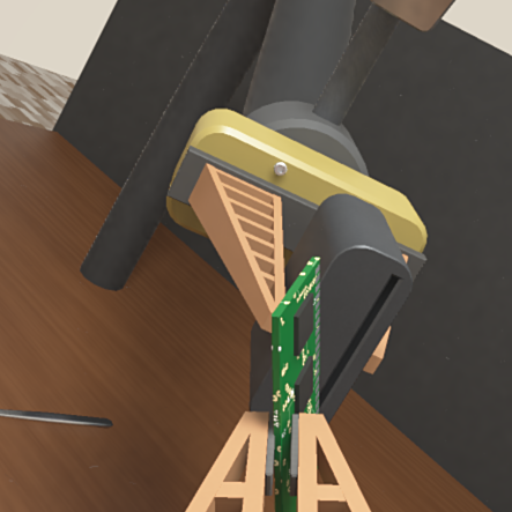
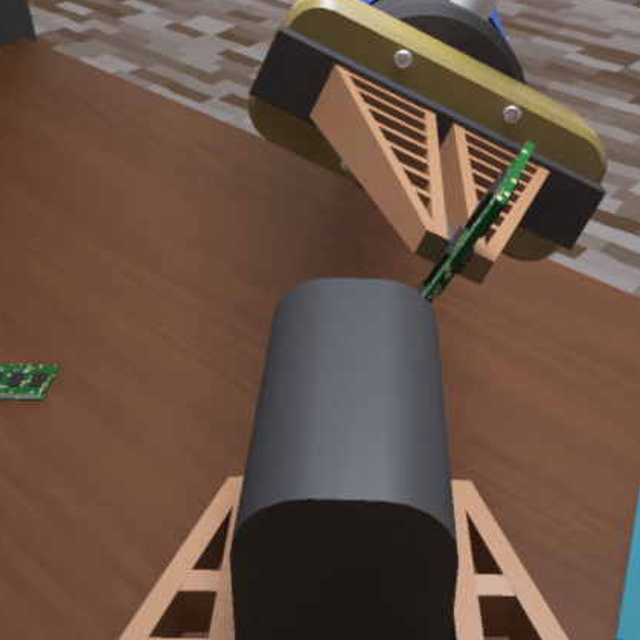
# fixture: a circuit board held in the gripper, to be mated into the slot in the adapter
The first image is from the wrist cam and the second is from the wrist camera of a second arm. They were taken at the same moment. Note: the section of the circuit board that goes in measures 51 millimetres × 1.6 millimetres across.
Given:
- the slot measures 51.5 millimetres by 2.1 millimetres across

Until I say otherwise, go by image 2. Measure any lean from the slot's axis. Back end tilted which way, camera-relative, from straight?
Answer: Away from the camera.
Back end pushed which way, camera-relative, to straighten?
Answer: Toward the camera.
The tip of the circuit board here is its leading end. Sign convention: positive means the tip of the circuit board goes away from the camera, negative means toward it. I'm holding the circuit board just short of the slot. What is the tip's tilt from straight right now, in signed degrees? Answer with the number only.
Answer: -4.7
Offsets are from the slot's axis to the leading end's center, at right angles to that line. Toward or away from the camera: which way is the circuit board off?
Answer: Toward the camera
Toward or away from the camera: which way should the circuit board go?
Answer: Away from the camera
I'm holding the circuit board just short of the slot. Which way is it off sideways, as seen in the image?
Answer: Right.
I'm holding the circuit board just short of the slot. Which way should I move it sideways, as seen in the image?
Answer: Left.
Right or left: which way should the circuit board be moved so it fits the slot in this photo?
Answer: left
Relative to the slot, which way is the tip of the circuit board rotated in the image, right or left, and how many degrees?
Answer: Left, 17.6 degrees
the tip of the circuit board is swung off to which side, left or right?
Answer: left
